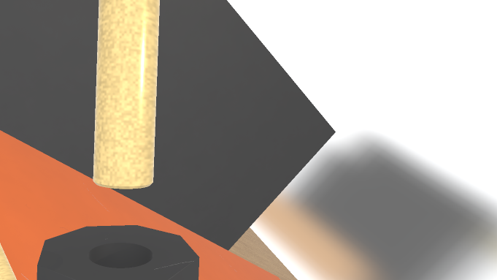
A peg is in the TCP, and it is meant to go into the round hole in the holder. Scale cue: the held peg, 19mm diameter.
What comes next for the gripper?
It's lined up and straight, so guide it straight in.

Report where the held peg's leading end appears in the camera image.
[123, 183]

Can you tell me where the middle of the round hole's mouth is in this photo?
[120, 254]

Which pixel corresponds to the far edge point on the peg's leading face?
[123, 179]

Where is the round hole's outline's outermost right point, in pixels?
[153, 254]

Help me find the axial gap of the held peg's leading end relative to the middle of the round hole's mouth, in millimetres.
23 mm

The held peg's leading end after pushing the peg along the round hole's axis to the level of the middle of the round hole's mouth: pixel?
[120, 254]

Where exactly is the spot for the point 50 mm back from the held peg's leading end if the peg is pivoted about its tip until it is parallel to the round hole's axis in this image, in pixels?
[128, 25]
